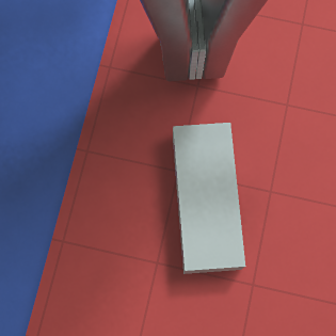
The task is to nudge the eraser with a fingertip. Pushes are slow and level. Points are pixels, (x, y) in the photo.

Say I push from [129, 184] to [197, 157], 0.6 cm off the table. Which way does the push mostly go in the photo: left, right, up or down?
right

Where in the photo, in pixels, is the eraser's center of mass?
[207, 197]

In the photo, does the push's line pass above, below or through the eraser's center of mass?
Above it

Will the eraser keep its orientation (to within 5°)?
No
